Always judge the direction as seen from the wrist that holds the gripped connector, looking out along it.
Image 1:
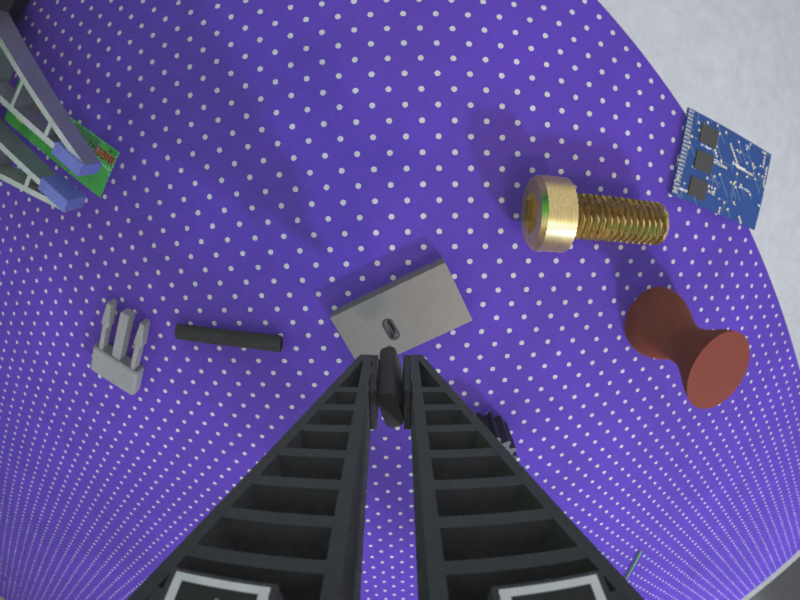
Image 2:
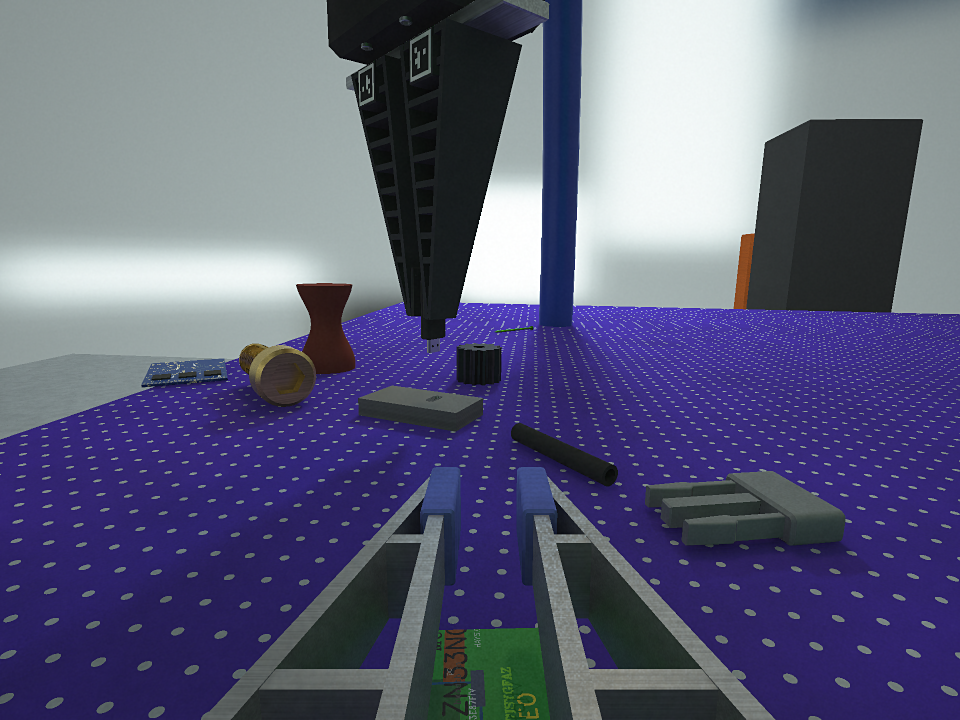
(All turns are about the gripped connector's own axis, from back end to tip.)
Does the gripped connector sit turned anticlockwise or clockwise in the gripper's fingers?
Anticlockwise

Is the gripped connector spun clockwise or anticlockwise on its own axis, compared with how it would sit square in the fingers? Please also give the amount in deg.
Anticlockwise, 15°

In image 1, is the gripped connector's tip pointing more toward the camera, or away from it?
Away
